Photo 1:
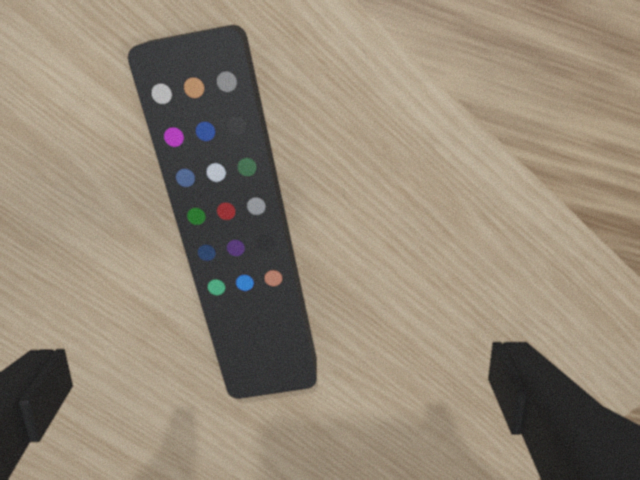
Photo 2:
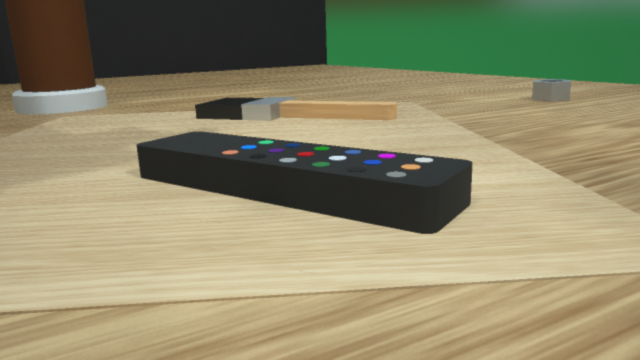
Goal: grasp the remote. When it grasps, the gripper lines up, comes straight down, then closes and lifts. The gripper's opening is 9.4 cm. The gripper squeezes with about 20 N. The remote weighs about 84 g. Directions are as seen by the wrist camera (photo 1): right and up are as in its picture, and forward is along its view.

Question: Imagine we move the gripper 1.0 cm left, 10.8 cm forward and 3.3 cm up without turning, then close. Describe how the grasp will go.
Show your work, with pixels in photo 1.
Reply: Open fingertips: [158, 229] and [388, 225]
Their height above the table: 1.0 cm
Way in: clear.
The fingers overlap it by 0.7 cm from their tips.
Width at the pads: 4.1 cm
Once gripped, the pads press on it about 5° from head-on.
Weight: about 84 g
Center of mass: [236, 230], 0.2 cm horizontally from the middle of where it's gripped
The pads can hold that.
Answer: It's held firmly, and lifts cleanly.
